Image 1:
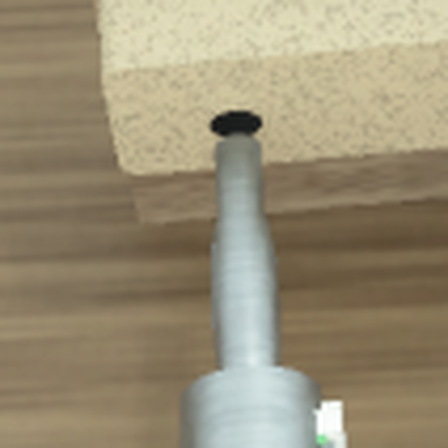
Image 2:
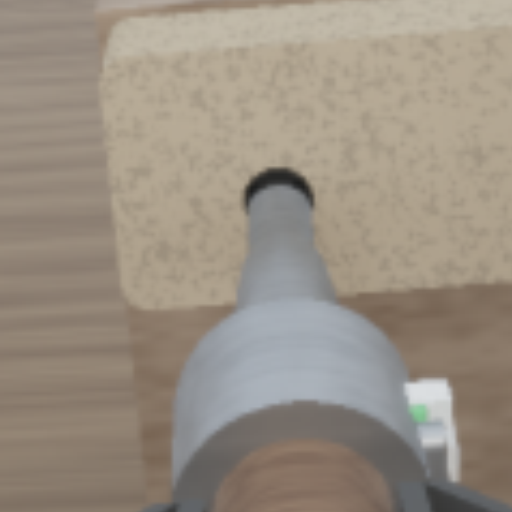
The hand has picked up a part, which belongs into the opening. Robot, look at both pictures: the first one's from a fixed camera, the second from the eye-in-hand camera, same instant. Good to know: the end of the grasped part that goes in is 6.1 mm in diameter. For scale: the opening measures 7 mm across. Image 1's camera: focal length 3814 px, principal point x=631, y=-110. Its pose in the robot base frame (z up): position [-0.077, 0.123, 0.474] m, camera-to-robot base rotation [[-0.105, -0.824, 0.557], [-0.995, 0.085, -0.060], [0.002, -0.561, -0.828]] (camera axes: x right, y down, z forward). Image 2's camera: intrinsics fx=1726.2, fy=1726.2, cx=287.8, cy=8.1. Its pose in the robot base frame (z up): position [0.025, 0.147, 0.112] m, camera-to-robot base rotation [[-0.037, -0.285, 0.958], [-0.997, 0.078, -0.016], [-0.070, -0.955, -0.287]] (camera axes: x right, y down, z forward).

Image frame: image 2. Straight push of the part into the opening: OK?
Yes. It's lined up and straight, so slide it straight in.
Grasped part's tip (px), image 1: x=237, y=146
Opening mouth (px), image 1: x=236, y=124
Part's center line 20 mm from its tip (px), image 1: x=244, y=283
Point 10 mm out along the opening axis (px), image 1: x=239, y=191
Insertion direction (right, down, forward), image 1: [-0.10, -0.82, 0.56]
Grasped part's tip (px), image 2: x=279, y=214
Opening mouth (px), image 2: x=278, y=200
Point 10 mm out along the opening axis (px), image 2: x=281, y=243
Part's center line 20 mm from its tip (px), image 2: x=286, y=309
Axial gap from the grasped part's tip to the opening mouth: 3 mm
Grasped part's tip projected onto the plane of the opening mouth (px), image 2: x=278, y=200
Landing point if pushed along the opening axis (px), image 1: x=236, y=124
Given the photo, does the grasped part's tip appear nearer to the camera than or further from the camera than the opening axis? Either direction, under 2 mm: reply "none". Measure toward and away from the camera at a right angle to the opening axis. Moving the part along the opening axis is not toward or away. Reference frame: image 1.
none
